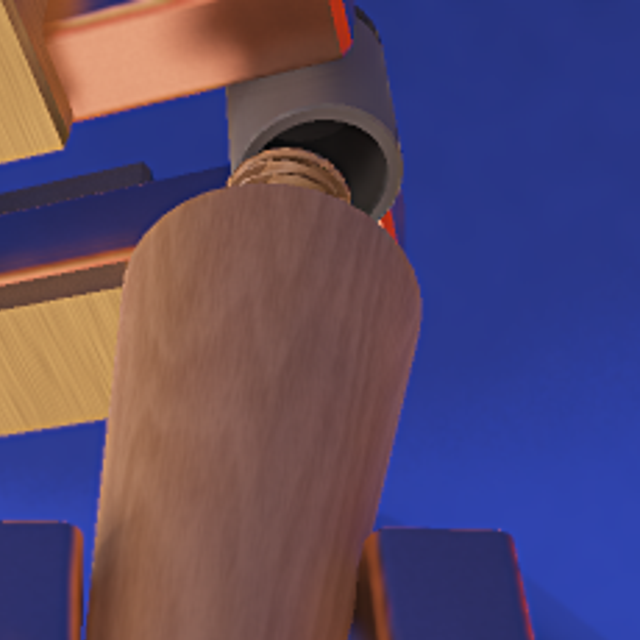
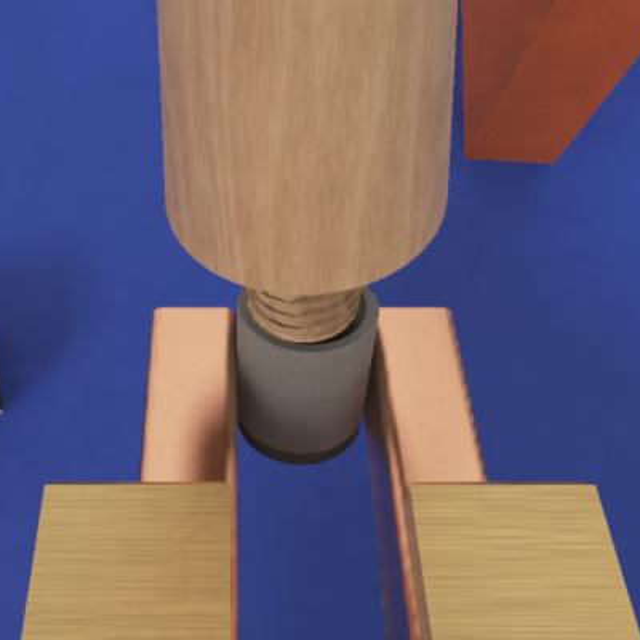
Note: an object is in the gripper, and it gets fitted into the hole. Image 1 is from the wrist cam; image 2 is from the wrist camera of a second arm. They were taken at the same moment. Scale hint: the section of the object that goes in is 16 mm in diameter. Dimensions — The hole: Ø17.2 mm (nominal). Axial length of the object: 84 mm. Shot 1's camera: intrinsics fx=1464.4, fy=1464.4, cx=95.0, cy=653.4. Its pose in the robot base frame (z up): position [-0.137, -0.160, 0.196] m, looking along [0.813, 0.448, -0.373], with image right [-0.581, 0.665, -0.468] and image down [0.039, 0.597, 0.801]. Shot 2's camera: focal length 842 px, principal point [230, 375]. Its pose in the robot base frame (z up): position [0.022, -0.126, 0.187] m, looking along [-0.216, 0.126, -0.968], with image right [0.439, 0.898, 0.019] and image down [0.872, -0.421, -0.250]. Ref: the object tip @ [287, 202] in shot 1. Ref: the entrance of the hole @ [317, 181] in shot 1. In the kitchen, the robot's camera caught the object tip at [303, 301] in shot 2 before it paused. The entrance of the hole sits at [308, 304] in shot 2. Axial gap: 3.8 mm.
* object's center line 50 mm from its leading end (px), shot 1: [237, 495]
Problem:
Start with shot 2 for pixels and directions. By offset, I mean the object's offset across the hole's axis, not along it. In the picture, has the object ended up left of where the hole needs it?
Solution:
Yes
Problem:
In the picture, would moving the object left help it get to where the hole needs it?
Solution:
No
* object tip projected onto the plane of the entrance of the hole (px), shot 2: [302, 321]
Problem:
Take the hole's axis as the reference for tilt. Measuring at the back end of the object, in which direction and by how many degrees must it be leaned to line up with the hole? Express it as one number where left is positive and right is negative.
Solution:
-3°
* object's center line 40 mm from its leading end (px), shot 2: [304, 48]
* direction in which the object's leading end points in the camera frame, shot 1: [0.18, -0.78, 0.60]
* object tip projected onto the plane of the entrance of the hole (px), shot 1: [285, 182]
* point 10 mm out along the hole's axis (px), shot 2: [312, 250]
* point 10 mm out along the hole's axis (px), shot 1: [323, 232]
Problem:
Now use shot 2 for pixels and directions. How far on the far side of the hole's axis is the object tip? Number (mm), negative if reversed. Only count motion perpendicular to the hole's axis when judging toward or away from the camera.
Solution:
-4
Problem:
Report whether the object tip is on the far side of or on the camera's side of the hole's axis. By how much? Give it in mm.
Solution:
camera's side, 4 mm
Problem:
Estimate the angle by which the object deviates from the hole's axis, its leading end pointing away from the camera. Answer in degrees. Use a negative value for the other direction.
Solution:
9
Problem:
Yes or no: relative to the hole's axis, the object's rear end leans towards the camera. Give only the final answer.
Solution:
yes
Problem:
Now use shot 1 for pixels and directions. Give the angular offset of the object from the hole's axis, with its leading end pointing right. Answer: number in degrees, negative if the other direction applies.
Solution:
9
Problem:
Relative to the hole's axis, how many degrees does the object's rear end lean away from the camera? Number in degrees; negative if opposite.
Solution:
-3
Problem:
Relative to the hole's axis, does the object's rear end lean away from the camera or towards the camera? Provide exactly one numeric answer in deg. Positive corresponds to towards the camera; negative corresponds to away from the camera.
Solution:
3
